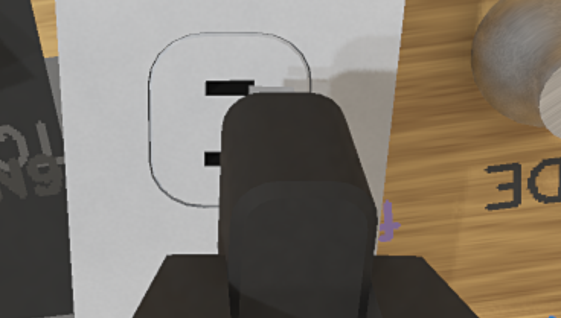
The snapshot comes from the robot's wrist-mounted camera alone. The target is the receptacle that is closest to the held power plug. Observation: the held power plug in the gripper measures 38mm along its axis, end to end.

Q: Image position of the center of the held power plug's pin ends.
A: x=268, y=128

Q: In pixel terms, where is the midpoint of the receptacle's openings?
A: x=228, y=124

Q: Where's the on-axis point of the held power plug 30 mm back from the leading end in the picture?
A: x=291, y=252

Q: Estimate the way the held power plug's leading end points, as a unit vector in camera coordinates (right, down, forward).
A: [-0.01, -0.43, 0.90]

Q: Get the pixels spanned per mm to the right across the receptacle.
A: 6.4

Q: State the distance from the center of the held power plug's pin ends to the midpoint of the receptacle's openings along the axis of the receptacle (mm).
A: 9 mm

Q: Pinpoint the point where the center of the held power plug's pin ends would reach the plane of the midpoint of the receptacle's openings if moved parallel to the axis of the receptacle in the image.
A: x=263, y=100

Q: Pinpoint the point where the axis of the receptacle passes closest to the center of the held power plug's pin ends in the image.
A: x=231, y=153

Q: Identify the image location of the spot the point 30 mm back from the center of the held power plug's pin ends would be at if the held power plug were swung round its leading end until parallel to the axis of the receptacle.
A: x=291, y=252

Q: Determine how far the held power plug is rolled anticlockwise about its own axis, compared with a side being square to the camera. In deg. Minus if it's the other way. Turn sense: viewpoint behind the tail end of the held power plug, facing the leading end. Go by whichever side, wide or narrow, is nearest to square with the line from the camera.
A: -12.0

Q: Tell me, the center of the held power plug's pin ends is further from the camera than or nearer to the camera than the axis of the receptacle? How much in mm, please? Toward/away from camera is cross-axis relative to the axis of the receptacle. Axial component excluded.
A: Nearer, 3 mm

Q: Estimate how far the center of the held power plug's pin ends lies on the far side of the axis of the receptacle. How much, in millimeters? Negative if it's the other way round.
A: -3

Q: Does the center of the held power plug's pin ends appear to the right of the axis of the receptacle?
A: Yes

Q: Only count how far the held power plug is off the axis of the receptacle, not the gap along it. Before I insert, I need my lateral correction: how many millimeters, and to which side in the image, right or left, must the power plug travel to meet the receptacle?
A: 6 mm, left

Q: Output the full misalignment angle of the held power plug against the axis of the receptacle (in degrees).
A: 0.0 deg
